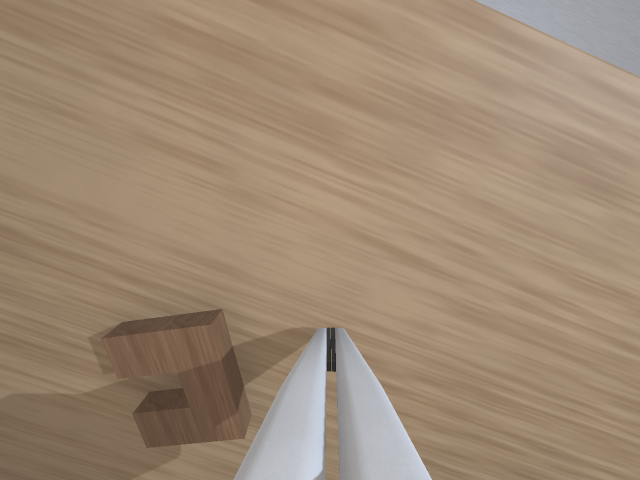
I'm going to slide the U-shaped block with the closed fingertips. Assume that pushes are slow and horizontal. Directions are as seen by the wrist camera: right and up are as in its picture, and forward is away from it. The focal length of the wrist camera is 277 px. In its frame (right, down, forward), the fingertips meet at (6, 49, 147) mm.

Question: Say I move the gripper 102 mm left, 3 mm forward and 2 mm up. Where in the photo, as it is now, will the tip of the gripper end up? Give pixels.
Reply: (142, 325)

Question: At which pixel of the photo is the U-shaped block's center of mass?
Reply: (188, 379)

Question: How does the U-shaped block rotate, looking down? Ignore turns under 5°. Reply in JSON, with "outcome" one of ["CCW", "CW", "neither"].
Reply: {"outcome": "CCW"}

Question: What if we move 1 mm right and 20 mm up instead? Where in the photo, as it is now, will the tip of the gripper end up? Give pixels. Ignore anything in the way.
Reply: (332, 293)

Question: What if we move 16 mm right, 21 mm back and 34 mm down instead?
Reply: (368, 422)

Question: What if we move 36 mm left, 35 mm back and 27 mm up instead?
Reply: (243, 294)

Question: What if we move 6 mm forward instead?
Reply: (330, 327)
